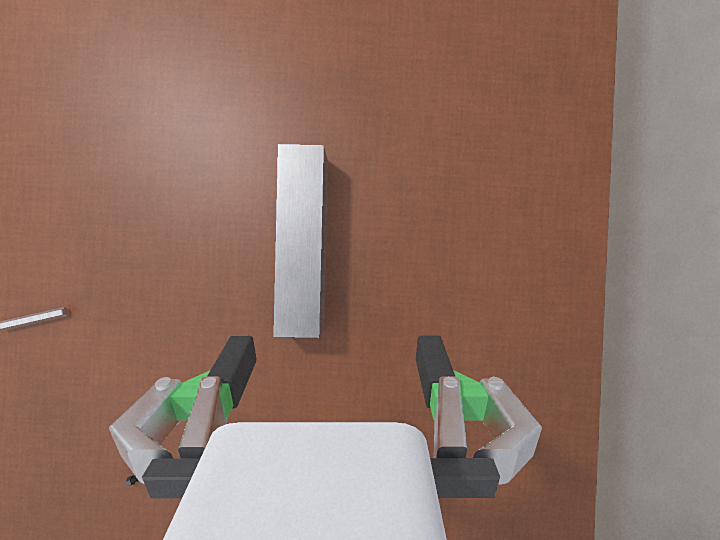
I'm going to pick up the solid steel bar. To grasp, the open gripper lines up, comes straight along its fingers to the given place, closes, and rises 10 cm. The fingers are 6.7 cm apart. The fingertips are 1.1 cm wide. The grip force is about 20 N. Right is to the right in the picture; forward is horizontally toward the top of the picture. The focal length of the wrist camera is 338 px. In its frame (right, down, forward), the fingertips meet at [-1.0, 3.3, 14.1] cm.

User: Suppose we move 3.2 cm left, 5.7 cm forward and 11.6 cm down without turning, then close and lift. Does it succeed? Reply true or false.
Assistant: true

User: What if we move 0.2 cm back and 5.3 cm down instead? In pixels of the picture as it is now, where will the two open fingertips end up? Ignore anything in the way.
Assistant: [283, 331] and [400, 331]

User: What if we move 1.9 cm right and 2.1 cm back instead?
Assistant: [300, 400] and [461, 400]

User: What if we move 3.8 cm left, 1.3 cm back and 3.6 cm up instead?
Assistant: [95, 415] and [311, 415]

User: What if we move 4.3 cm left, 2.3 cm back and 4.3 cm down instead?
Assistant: [200, 372] and [323, 372]
